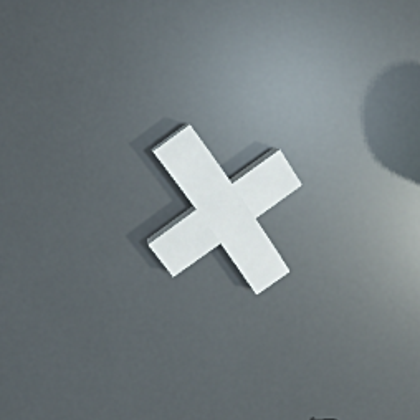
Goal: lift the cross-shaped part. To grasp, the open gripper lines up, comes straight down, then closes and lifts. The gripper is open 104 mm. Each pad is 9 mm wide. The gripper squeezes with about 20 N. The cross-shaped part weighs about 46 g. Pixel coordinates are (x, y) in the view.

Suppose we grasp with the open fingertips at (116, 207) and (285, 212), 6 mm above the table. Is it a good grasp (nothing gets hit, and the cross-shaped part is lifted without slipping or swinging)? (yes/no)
yes
